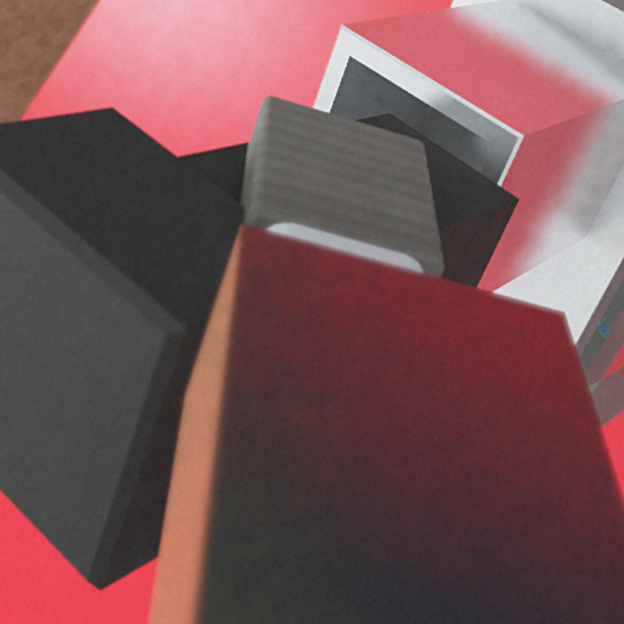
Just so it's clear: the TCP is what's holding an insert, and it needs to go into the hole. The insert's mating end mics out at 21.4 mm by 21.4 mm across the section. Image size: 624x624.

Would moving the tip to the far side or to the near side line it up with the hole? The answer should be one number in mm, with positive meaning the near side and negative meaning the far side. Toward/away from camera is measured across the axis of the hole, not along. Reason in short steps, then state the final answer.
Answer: Tip at [422, 224], hole at [388, 177]
Gap along the axis ≈ 2.2 mm
Pushed straight in, it lands at [431, 220]
Its miss has a component of 23.8 px to the near side
Scale that way ≈ 6.12 px/mm
Offset = 23.8 / 6.12 = 3.9 mm
Answer: -3.9
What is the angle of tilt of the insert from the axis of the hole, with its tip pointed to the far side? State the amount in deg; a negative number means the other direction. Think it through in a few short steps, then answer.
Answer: Tip at [422, 224]
50 mm back along its center line: [136, 325]
If it were straight, that would be at [149, 344]
The difference has a component of 4.9 px to the far side
At about 6.8 px/mm, that's 4.9 / 6.8 = 0.7 mm
Its tail end leans asin(0.7 / 50) = 1° that way, so its tip points to the near side
Answer: -1
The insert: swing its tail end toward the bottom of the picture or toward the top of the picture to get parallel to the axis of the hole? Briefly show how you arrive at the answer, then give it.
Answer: Tip at [422, 224]
50 mm back along its center line: [136, 325]
If it were straight, that would be at [149, 344]
The difference has a component of 21.7 px toward the top of the picture
At about 10.38 px/mm, that's 21.7 / 10.38 = 2.1 mm
Its tail end leans asin(2.1 / 50) = 2° that way, so its tip points toward the bottom of the picture
Answer: Down
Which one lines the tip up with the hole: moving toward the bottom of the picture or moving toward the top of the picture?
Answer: Up
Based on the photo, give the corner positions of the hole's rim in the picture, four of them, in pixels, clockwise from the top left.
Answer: [349, 55], [493, 145], [426, 296], [296, 204]
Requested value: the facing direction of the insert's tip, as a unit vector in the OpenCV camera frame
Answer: [0.59, -0.22, 0.78]
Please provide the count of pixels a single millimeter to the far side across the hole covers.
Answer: 6.0
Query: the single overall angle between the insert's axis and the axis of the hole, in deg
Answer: 3°
